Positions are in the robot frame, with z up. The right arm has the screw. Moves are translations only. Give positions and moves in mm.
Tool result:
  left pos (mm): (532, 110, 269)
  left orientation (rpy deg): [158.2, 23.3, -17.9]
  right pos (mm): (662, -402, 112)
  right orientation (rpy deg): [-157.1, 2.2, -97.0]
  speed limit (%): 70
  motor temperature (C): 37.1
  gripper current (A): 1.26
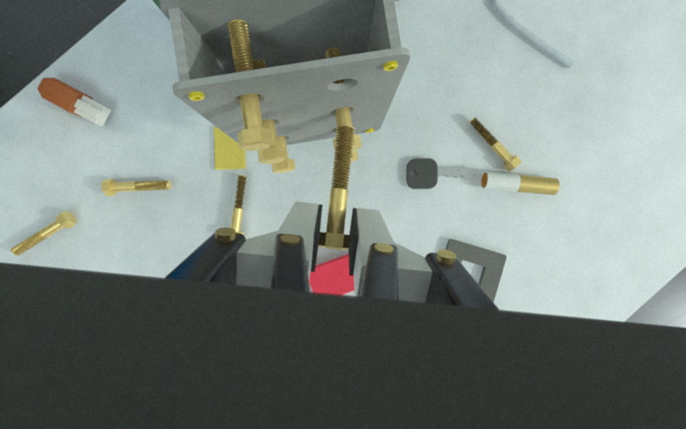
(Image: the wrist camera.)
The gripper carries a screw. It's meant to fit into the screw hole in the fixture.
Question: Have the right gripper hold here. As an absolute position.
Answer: (662, -402, 112)
